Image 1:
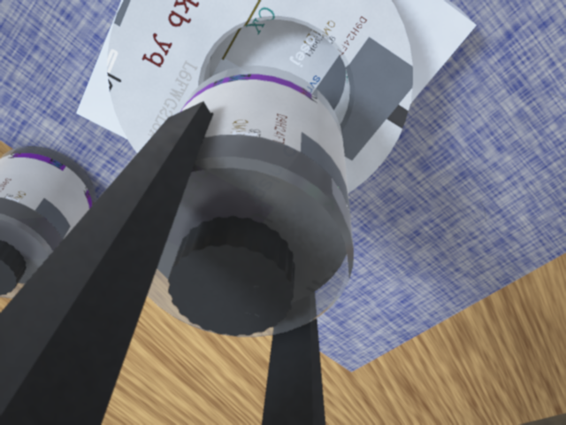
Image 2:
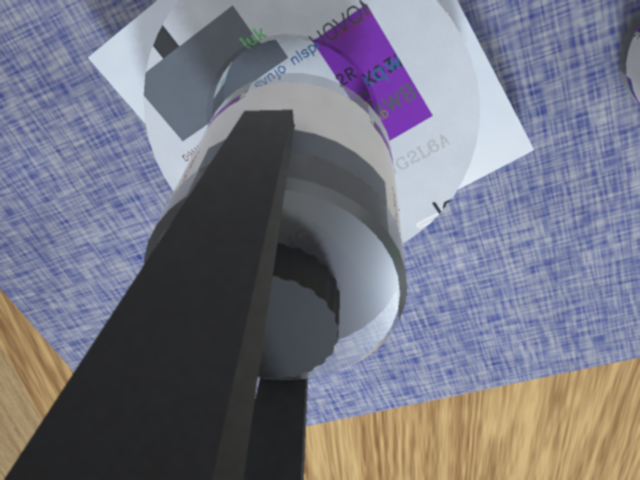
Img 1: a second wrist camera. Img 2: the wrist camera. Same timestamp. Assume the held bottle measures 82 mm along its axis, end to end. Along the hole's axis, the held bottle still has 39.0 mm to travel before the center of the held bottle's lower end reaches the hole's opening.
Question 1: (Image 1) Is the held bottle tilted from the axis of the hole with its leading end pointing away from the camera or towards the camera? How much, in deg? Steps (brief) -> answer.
Leading end at [259, 145]
50 mm back along its center line: [244, 220]
If it were straight, that would be at [249, 223]
The difference has a component of 2.7 px towards the camera
At about 2.5 px/mm, that's 2.7 / 2.5 = 1.1 mm
Its rear end leans asin(1.1 / 50) = 1° that way, so its leading end points away from the camera
=> away, 1°
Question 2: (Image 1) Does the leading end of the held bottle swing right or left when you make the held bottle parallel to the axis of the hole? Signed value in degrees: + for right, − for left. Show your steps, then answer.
Leading end at [259, 145]
50 mm back along its center line: [244, 220]
If it were straight, that would be at [249, 223]
The difference has a component of 5.3 px left
At about 3.19 px/mm, that's 5.3 / 3.19 = 1.7 mm
Its rear end leans asin(1.7 / 50) = 2° that way, so its leading end points right
=> -2
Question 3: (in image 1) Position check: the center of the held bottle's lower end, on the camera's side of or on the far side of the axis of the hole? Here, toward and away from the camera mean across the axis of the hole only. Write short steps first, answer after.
Image 1: leading end at [259, 145], hole at [276, 96]
Image 2: leading end at [297, 163], hole at [292, 124]
Let g be the gap along the axis, d the offset away from image 1's camera, and s the offset to the right in image 1
s ≈ -5.0 mm
In image 1 it looks 19.3 mm out along the axis: 0.4 g + 0.92 d + 0.02 s = 19.3
In image 2 it looks 12.4 mm out along the axis: 0.39 g - 0.9 d - 0.2 s = 12.4
Solving: g = 38.9 mm, d = 4.2 mm
=> far side
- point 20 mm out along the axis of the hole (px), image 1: [274, 116]
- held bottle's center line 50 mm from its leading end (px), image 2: [282, 247]
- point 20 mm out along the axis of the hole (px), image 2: [286, 143]
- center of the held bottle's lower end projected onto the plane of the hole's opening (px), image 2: [307, 122]
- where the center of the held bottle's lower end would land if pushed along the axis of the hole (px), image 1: [264, 104]
